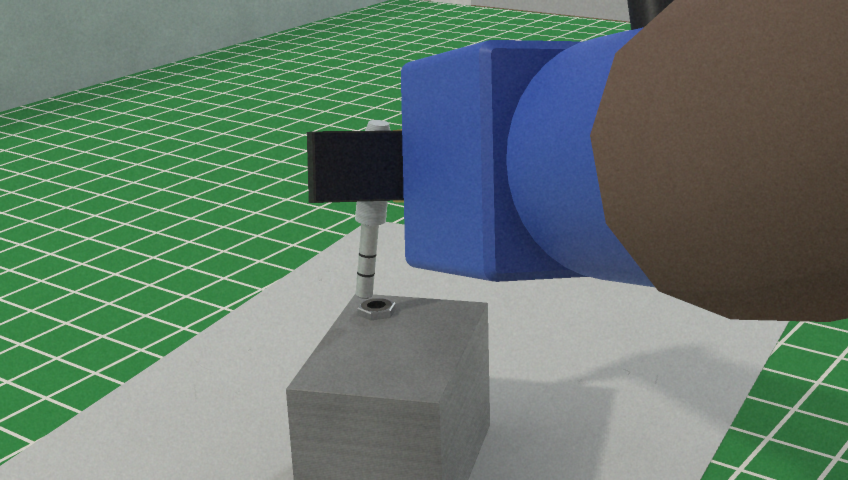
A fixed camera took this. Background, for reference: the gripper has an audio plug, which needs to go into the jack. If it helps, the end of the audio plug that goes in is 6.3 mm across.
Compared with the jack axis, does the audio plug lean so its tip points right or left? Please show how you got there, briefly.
Tip at (363, 296)
50 mm back along its center line: (375, 166)
If it were straight, that would be at (356, 166)
The difference has a component of 18.8 px right
At about 2.85 px/mm, that's 18.8 / 2.85 = 6.6 mm
Its upper end leans asin(6.6 / 50) = 8° that way, so its tip points left
So: Left
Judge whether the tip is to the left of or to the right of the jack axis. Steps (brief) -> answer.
Tip at (363, 296), jack at (376, 304)
Gap along the axis ≈ 4.2 mm
Pushed straight in, it lands at (364, 307)
Its miss has a component of 11.9 px left
Scale that way ≈ 2.73 px/mm
Offset = 11.9 / 2.73 = 4.4 mm
So: Left
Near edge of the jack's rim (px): (376, 308)
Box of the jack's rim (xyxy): [366, 300, 385, 308]
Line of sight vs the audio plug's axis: 66°
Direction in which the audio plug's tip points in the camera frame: [-0.10, 0.93, 0.36]
